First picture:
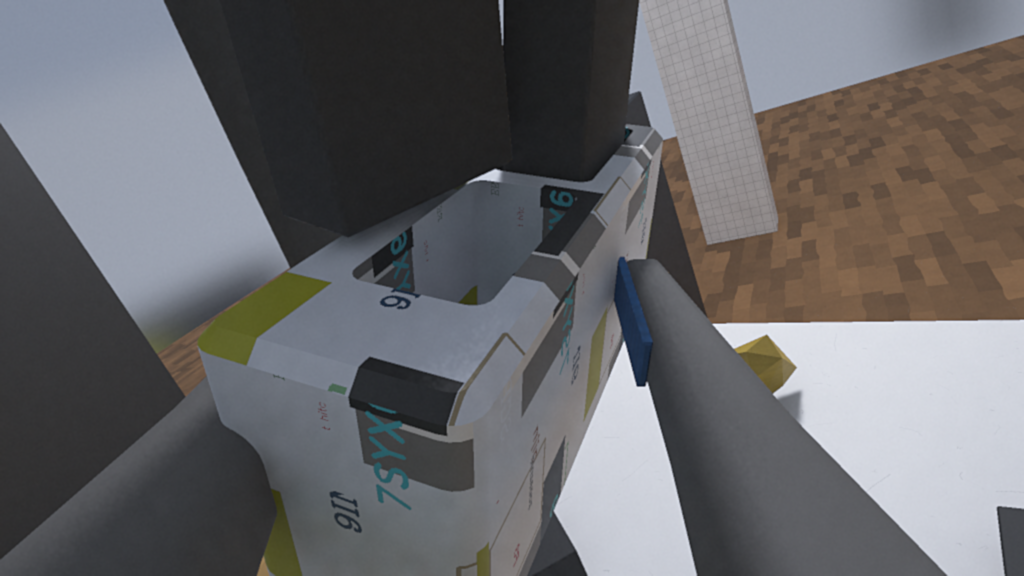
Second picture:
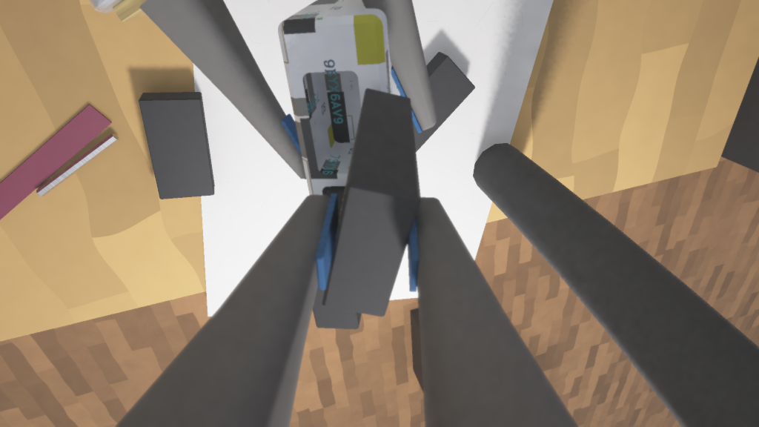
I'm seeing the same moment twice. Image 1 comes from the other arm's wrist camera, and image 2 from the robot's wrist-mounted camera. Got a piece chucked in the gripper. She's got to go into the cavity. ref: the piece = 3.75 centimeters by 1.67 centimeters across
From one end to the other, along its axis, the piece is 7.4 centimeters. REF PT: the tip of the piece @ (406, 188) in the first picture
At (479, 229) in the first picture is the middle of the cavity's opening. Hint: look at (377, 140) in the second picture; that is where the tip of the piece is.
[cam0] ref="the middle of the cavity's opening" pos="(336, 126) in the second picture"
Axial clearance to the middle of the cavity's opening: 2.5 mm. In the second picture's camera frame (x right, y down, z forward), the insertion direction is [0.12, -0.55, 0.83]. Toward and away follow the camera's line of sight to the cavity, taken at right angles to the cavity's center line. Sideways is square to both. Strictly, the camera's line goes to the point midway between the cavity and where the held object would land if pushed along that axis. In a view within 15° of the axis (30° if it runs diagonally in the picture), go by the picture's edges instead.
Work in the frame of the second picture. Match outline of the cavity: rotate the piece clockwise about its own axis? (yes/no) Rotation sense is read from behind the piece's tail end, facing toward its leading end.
no

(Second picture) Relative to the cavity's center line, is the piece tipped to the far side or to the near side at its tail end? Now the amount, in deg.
4° to the near side

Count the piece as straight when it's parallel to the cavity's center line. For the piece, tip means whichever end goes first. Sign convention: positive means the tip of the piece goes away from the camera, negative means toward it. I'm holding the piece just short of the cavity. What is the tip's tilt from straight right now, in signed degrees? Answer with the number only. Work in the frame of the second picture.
4

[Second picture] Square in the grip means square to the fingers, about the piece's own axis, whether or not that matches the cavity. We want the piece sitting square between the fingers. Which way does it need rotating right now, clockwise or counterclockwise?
It needs rotating counterclockwise, by 12°.

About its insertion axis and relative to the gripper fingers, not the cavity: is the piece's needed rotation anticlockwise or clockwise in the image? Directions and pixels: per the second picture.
anticlockwise

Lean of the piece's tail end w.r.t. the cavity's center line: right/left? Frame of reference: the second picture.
right

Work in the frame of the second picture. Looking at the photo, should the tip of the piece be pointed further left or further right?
It should be pointed further right.

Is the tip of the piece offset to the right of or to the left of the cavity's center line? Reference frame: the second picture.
right

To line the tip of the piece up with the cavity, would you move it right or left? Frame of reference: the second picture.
left
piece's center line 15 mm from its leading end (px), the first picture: (390, 97)
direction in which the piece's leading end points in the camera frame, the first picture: [0.08, 0.87, 0.49]
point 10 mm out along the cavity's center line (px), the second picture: (331, 136)
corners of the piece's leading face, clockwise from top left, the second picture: (367, 89), (408, 99), (386, 184), (349, 177)
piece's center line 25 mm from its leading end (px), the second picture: (374, 168)
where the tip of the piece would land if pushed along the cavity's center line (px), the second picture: (378, 137)
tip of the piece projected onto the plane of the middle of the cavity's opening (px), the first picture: (407, 202)

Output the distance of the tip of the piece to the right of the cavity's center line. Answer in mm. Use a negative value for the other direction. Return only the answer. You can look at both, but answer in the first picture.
-11.3

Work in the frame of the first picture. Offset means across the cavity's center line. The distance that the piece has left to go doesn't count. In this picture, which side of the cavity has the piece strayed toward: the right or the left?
It has strayed toward the left.
